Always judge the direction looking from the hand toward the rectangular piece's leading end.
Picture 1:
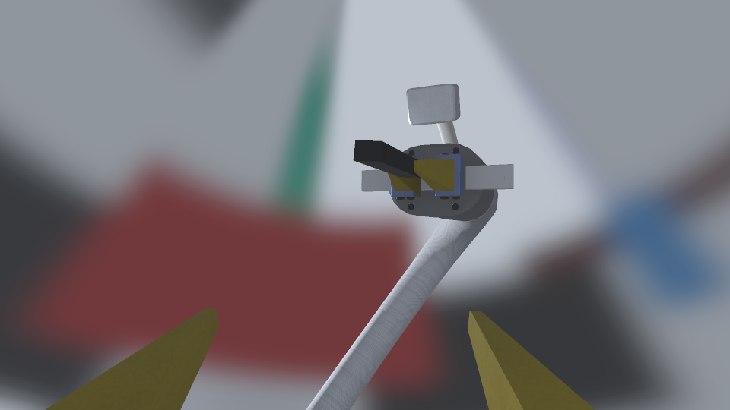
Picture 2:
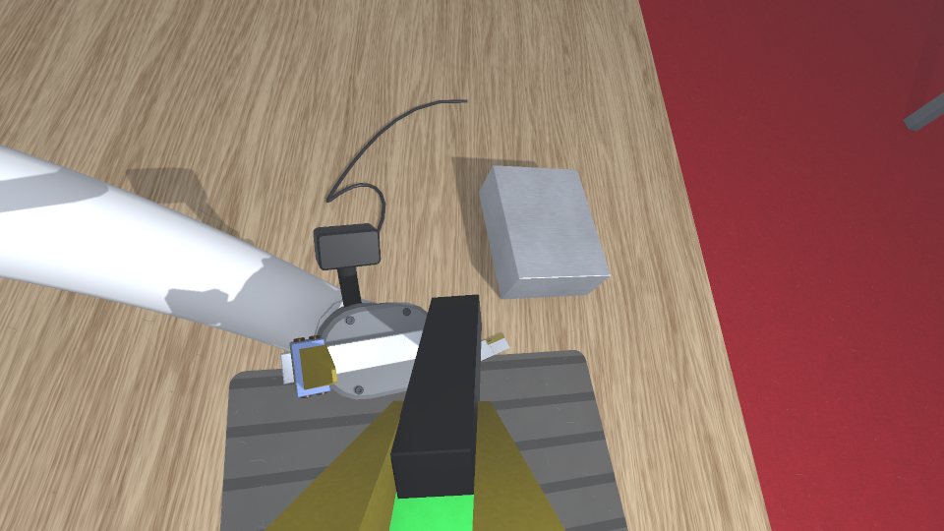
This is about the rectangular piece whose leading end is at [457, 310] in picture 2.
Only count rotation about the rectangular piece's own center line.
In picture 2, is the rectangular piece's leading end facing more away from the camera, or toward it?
away
